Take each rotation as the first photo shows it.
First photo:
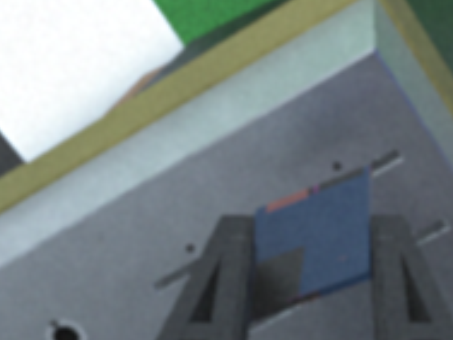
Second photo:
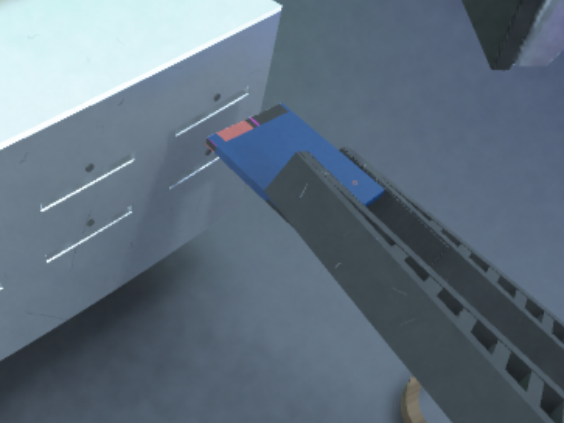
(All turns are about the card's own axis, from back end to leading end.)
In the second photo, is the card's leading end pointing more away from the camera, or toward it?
Away

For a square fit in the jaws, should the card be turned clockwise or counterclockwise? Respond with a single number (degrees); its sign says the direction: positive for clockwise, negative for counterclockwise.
+26
